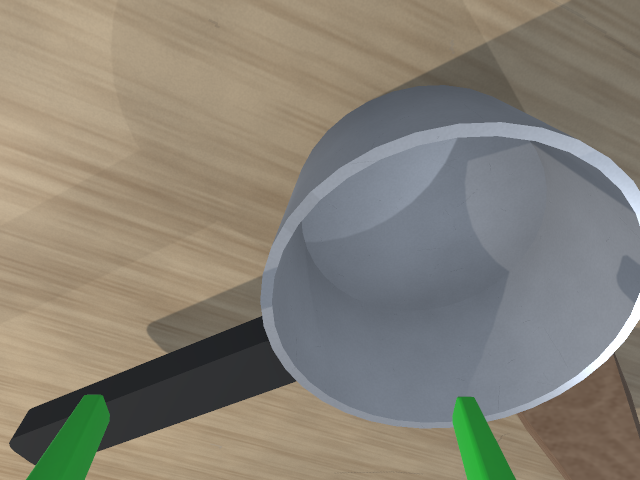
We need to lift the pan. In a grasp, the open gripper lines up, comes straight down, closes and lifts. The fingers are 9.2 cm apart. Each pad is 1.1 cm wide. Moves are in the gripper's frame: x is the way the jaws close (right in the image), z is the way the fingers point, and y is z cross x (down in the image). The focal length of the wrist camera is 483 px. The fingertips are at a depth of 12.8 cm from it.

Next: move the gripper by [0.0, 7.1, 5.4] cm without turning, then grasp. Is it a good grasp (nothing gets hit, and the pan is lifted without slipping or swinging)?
No.

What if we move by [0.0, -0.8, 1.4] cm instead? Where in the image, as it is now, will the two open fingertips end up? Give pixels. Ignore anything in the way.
[118, 346] and [447, 348]

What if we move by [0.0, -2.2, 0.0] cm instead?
[86, 346] and [471, 348]

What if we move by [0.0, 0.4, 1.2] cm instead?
[124, 381] and [442, 383]

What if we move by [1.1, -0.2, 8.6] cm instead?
[211, 228] and [434, 230]

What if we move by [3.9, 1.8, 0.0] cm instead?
[258, 448] and [580, 450]

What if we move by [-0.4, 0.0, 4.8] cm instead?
[145, 289] and [409, 291]
